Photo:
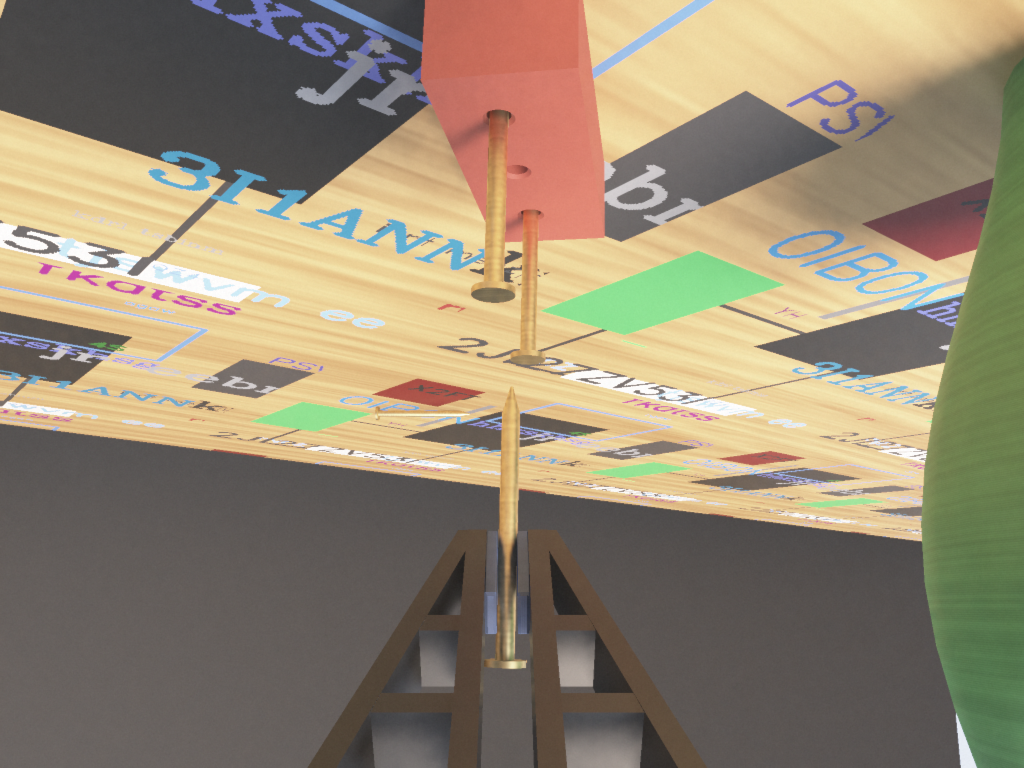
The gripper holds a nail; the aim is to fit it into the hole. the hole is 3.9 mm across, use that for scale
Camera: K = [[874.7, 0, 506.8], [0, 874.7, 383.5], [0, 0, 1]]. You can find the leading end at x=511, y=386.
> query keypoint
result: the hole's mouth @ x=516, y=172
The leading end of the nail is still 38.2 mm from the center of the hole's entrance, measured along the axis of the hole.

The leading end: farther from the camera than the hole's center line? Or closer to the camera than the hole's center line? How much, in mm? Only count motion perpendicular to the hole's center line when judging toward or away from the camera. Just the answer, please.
farther, 1.6 mm
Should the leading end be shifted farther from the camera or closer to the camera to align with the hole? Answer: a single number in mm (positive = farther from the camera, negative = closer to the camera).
-1.6
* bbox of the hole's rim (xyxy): [505, 166, 527, 177]
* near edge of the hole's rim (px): x=516, y=166
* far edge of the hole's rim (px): x=516, y=177
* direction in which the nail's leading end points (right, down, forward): [0.03, -0.97, 0.25]
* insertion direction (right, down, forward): [0.03, -0.97, 0.25]
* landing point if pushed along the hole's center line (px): x=517, y=176
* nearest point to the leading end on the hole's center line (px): x=511, y=384
